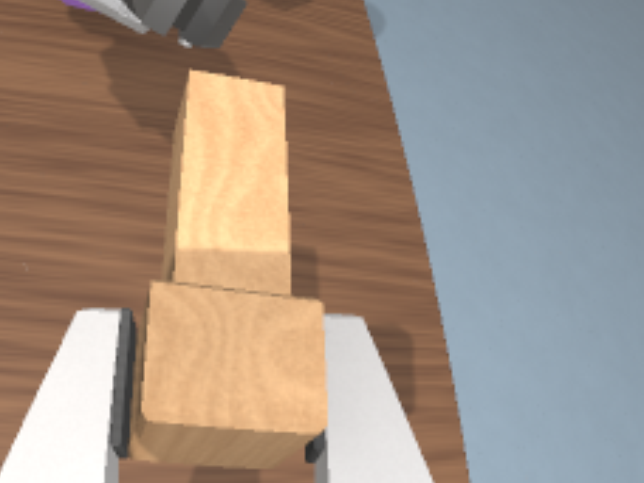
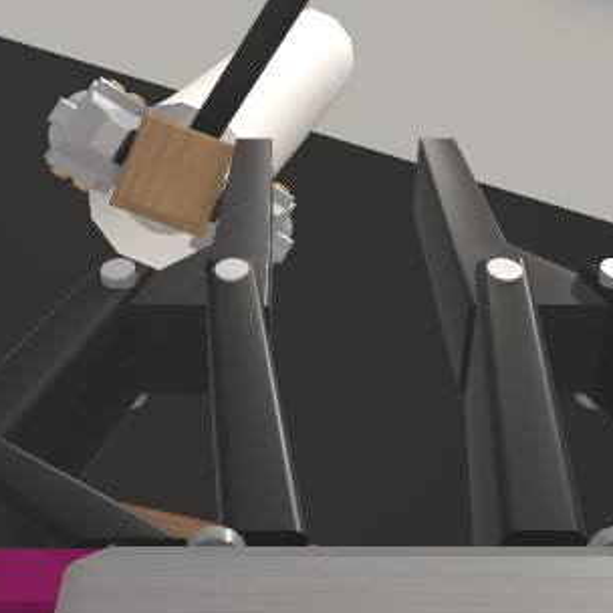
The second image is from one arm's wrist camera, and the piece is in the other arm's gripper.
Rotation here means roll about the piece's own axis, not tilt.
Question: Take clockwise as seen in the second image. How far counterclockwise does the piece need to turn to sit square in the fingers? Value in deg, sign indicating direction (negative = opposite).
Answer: -11
